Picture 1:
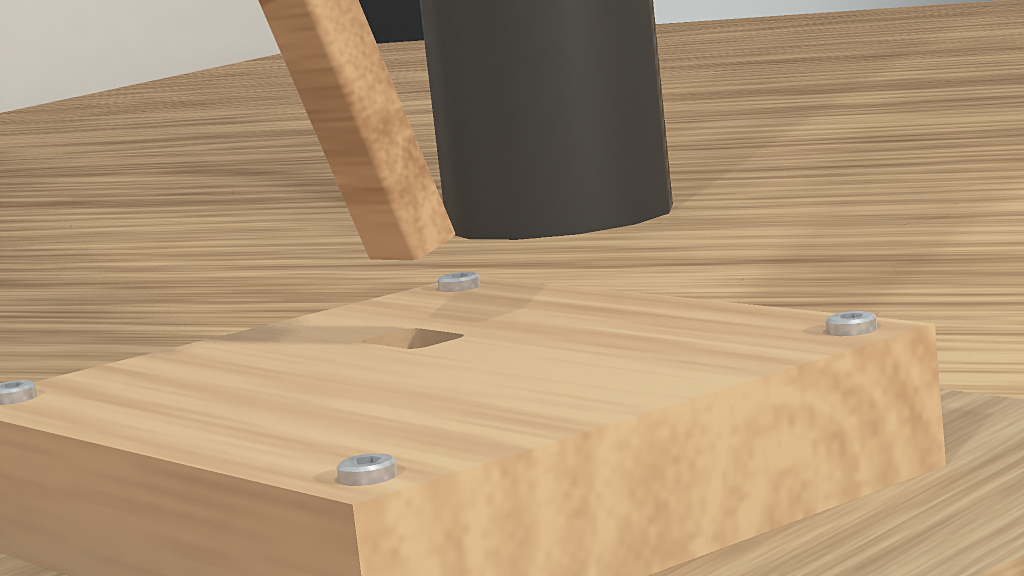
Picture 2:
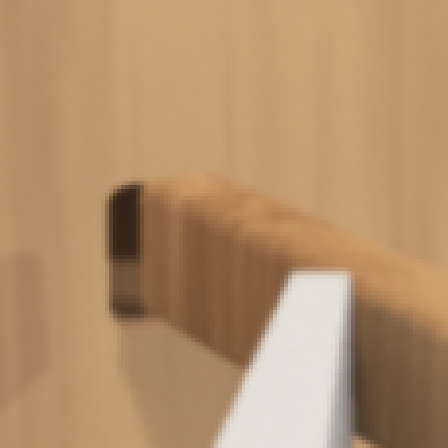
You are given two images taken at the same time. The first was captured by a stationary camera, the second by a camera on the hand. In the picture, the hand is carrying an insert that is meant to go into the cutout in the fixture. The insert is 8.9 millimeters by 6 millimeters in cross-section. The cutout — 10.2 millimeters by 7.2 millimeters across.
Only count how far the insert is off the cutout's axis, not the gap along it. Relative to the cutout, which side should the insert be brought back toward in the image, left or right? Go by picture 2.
Left
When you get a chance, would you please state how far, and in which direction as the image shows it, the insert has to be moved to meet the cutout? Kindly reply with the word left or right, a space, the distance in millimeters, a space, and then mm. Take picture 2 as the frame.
left 0.6 mm
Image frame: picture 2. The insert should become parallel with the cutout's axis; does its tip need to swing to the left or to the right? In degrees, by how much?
Right, 17.4°
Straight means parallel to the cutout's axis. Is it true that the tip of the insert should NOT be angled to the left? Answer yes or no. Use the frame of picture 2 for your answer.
yes
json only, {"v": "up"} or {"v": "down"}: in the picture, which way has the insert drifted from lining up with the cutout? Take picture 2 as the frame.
{"v": "up"}
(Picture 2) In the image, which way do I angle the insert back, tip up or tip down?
Tip down
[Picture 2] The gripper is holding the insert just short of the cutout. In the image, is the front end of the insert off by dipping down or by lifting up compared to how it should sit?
up
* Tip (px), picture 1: [411, 246]
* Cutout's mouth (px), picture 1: [412, 338]
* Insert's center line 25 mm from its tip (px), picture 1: [316, 20]
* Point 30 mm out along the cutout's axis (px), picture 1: [378, 48]
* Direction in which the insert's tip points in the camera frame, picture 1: [0.36, 0.88, 0.32]
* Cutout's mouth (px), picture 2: [161, 256]
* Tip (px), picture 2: [185, 244]
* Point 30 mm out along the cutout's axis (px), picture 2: [213, 357]
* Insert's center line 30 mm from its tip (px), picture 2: [410, 361]
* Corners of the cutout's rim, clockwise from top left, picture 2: [105, 184], [212, 180], [215, 328], [110, 332]
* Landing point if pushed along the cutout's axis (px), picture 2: [169, 218]
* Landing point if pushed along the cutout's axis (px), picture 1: [423, 341]
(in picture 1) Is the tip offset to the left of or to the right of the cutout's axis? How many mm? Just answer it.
Right, 1.0 mm
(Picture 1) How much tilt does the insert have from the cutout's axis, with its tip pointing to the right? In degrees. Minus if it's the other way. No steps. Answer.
15.5
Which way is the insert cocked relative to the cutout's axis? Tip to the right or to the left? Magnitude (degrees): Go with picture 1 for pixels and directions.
Right, 15.5°
